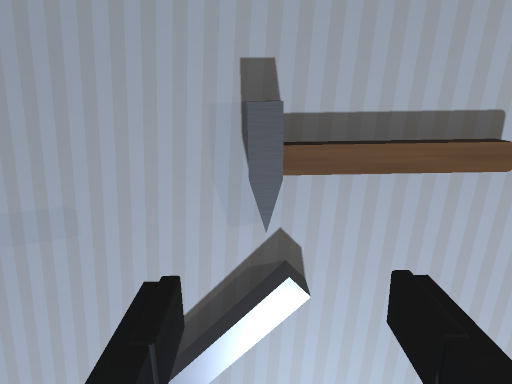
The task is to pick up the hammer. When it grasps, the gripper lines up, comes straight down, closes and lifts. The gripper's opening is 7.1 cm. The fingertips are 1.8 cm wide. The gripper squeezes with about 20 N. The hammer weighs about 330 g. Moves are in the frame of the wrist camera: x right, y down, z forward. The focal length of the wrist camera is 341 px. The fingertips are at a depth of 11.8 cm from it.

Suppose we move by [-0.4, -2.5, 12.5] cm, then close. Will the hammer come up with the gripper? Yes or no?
Yes

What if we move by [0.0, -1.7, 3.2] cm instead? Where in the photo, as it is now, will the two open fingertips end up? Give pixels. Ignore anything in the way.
[198, 238] and [359, 234]

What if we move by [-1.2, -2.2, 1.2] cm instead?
[158, 233] and [344, 228]

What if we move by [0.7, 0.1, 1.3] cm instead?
[207, 295] and [393, 290]

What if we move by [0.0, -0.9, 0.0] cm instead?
[182, 276] and [388, 271]

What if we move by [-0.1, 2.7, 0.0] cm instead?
[180, 381] and [385, 376]

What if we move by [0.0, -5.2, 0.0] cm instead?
[182, 151] and [388, 147]
